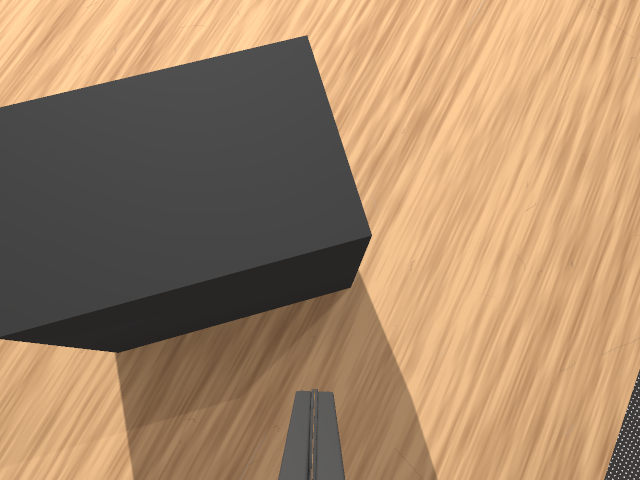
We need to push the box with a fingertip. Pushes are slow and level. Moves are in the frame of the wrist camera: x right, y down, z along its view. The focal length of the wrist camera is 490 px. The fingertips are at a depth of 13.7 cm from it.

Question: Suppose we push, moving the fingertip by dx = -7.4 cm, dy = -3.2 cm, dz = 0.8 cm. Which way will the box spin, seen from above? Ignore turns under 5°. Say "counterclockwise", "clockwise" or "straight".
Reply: clockwise

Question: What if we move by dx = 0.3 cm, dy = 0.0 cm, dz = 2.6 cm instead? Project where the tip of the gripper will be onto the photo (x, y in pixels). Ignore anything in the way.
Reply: (323, 375)

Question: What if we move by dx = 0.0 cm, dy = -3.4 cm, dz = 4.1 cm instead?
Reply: (315, 270)

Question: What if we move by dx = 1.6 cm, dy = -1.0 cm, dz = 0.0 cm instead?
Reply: (370, 366)

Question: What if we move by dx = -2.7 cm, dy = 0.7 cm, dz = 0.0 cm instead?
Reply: (218, 426)

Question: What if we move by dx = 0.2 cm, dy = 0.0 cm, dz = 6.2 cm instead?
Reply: (321, 350)

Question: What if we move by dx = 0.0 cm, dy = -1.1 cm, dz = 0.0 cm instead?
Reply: (312, 362)
